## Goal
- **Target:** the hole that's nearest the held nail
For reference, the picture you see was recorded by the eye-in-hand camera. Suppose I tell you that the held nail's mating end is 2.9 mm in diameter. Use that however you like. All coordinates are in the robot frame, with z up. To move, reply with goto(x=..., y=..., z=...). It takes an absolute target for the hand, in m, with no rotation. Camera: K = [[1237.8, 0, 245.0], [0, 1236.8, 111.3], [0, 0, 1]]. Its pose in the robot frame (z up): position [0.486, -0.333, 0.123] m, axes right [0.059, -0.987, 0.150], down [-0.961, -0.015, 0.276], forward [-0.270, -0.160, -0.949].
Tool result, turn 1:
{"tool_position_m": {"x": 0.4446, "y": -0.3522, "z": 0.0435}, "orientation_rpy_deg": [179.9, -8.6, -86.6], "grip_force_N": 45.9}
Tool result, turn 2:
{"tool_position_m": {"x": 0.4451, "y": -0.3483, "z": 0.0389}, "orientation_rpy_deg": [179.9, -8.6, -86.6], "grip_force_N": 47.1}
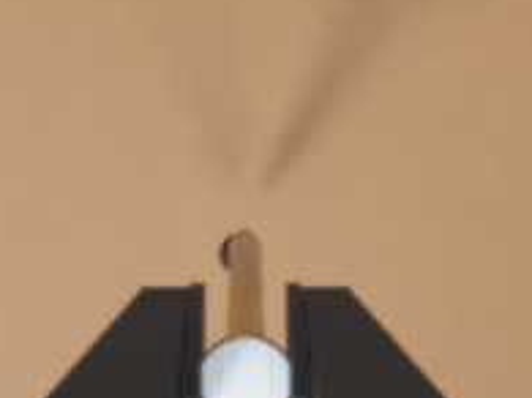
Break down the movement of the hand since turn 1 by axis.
{"x": 0.0005, "y": 0.0039, "z": -0.0046}

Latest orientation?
[179.9, -8.6, -86.6]
